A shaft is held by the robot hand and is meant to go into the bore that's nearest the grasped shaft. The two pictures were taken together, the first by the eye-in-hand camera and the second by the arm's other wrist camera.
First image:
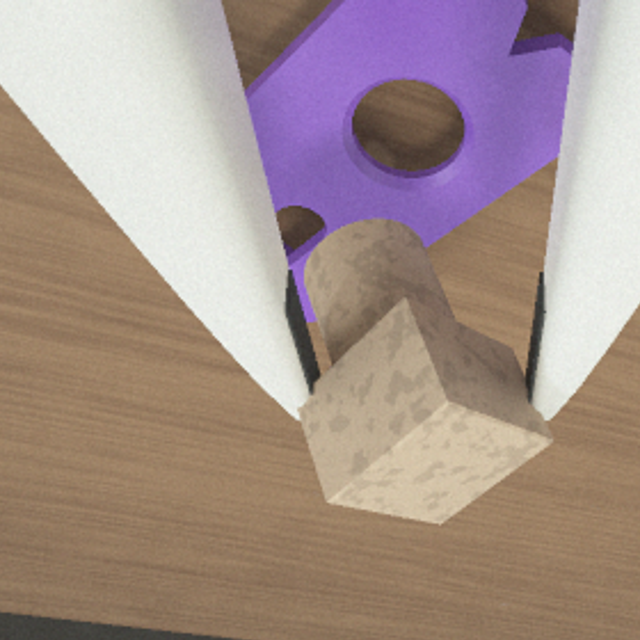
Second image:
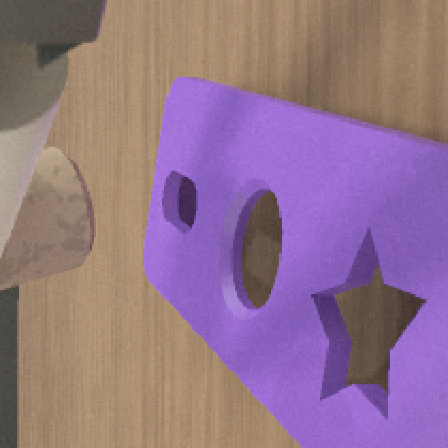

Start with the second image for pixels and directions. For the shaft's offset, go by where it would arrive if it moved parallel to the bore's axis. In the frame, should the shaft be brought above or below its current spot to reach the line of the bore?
Below

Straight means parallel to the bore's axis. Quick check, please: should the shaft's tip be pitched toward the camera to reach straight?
Yes

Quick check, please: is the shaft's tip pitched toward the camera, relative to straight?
No

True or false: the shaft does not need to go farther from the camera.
True

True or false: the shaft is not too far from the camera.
False

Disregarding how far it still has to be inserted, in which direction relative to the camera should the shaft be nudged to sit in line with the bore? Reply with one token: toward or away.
toward

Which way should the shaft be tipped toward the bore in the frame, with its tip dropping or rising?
dropping
